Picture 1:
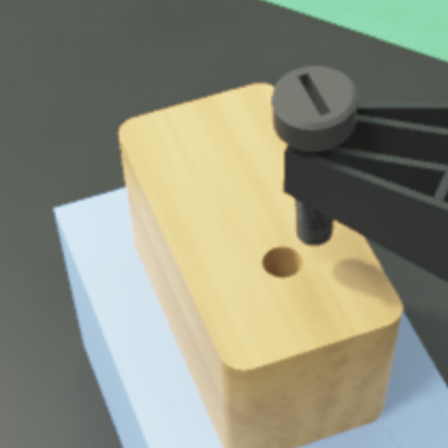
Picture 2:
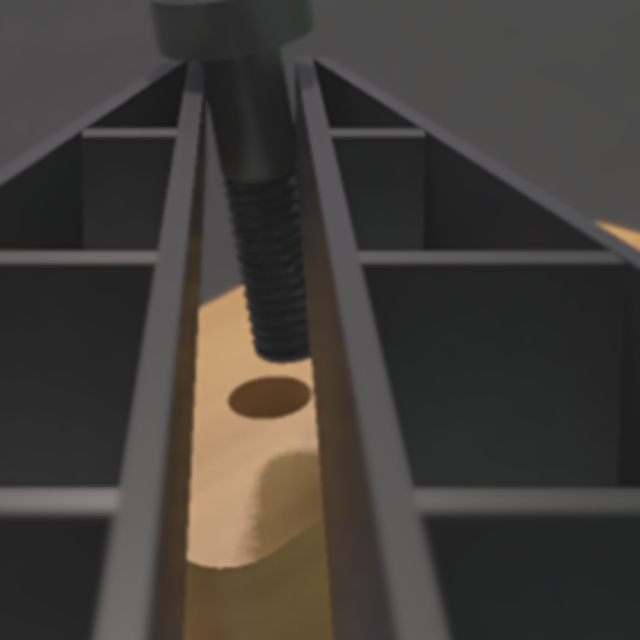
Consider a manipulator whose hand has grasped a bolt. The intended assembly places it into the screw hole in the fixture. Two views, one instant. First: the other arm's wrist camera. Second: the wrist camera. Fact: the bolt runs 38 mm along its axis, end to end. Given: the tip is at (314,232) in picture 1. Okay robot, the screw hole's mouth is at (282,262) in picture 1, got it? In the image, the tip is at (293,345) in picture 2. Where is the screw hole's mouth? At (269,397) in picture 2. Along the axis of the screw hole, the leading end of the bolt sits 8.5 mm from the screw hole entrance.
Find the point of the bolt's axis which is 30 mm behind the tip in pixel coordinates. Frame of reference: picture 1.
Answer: (314,127)
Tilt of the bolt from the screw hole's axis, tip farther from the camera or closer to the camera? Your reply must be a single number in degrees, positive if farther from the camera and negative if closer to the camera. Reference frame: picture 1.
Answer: 3
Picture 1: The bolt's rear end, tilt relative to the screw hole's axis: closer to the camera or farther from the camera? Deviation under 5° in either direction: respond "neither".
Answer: neither
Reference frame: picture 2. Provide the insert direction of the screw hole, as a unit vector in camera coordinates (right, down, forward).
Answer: [0.10, 0.97, 0.21]
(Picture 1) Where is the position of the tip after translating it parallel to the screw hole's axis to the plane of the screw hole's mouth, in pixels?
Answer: (312,259)
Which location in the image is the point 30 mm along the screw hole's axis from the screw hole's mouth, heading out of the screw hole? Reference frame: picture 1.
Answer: (285,158)
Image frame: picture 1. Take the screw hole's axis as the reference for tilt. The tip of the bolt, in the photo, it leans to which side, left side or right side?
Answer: right
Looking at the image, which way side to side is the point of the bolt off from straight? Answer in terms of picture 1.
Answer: Right
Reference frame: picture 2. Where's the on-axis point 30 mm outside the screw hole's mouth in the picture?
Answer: (239,121)
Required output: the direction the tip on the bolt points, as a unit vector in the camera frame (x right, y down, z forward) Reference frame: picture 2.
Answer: [0.17, 0.97, 0.18]
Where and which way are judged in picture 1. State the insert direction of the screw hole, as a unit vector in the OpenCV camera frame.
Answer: [0.03, 0.50, 0.86]
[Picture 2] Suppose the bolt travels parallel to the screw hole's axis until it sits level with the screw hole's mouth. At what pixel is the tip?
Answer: (301,424)
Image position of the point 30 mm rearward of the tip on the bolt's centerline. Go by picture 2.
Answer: (240,54)
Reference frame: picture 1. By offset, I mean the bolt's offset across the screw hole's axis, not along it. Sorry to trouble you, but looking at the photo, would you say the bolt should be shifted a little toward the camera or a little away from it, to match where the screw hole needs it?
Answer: toward
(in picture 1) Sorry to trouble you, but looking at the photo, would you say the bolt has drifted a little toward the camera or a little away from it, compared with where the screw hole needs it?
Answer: away
